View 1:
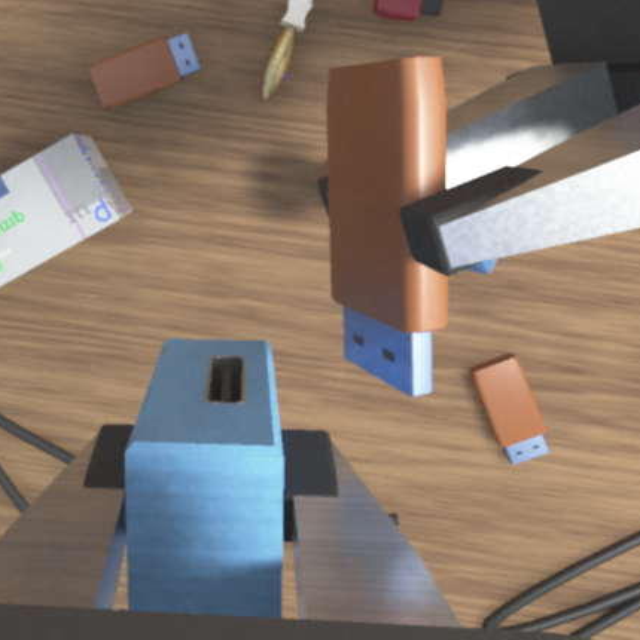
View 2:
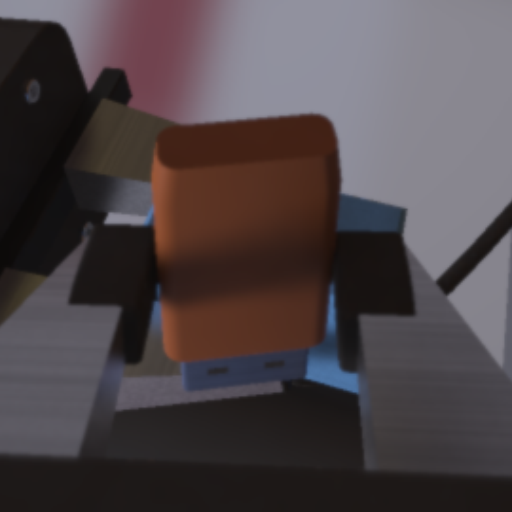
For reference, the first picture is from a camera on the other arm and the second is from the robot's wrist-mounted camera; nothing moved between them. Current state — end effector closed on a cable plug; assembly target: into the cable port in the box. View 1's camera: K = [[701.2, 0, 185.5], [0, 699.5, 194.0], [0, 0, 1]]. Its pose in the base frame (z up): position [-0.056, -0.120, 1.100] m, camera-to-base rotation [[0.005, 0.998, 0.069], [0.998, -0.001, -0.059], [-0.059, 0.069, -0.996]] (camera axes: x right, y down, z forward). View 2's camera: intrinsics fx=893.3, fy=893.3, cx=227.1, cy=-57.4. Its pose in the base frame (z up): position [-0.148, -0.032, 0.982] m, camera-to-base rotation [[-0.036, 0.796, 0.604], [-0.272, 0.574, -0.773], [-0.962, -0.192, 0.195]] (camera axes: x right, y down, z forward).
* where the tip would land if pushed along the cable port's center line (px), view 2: x=244, y=374
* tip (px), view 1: x=385, y=374
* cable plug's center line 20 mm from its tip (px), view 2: x=245, y=286
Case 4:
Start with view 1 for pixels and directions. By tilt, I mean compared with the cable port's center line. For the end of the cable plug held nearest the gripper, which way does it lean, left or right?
left
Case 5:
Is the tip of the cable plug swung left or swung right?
It's swung right.
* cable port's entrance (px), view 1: x=226, y=377
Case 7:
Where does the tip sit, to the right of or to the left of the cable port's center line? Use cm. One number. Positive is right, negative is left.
2.4
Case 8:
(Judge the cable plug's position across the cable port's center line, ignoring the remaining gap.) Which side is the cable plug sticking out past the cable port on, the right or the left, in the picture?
right
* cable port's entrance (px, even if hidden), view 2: x=281, y=235
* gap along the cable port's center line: 0.1 cm
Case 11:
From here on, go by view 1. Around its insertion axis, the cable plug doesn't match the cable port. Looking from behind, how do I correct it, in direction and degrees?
Clockwise by 24°
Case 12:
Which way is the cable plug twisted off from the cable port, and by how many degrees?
Counterclockwise, 24°
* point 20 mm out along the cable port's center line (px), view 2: x=284, y=154
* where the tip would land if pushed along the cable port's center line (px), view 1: x=385, y=379
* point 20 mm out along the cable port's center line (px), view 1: x=226, y=251
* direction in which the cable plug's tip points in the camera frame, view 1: [0.05, 0.99, 0.12]
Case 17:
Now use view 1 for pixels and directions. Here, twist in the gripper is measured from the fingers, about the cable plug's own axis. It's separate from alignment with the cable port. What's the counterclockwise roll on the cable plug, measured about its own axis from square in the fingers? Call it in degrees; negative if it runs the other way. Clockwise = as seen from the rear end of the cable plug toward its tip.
10
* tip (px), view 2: x=244, y=371
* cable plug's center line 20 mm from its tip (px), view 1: x=383, y=246
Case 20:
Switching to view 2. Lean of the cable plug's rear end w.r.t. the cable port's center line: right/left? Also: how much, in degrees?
0°
